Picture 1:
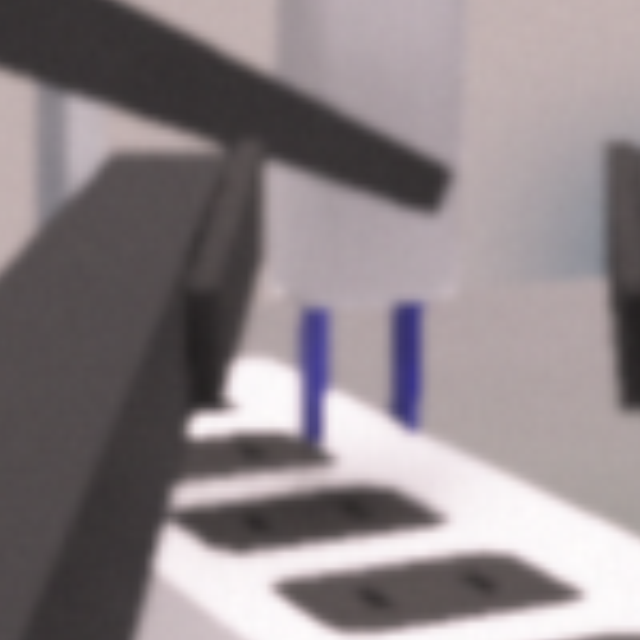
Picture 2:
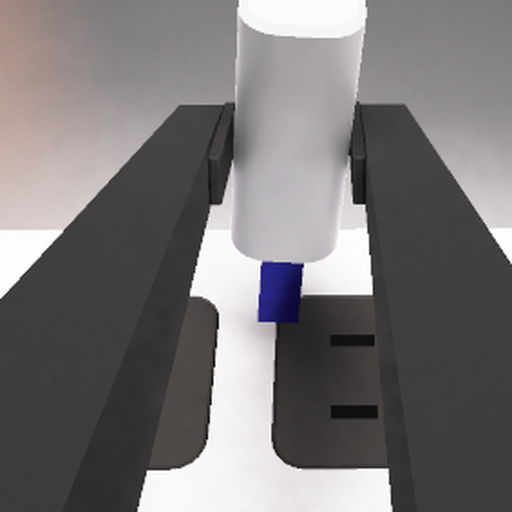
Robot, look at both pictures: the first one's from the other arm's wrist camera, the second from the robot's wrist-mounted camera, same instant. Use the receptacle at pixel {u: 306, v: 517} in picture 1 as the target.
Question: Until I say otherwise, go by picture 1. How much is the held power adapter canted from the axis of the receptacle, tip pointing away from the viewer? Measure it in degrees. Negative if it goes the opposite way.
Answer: 4

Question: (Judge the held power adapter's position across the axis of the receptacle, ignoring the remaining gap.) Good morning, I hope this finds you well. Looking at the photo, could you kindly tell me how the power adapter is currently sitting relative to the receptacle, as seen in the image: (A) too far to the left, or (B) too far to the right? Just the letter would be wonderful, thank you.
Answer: B

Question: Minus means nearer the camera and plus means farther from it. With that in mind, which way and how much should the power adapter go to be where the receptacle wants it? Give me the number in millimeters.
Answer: -15.5 mm

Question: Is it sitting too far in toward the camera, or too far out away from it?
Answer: Too far out away from it

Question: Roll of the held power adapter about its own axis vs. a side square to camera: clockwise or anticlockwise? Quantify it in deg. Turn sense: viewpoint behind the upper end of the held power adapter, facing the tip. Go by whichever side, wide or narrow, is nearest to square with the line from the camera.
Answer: 24° anticlockwise

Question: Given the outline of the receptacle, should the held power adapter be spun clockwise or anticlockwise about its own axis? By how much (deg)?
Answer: 0°

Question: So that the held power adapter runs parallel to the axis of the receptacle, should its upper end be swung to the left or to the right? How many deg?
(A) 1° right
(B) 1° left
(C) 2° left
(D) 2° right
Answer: C

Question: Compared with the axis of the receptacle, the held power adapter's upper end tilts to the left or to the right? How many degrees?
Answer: 2° right
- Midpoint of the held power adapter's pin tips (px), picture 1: (357, 433)
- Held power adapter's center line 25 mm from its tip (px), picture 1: (364, 239)
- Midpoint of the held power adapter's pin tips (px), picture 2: (279, 287)
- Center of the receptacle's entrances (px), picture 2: (353, 375)
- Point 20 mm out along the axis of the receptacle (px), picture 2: (355, 293)
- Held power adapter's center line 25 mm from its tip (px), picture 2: (287, 177)
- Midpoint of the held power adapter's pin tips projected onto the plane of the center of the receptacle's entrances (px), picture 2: (280, 312)
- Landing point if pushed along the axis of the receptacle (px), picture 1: (358, 483)
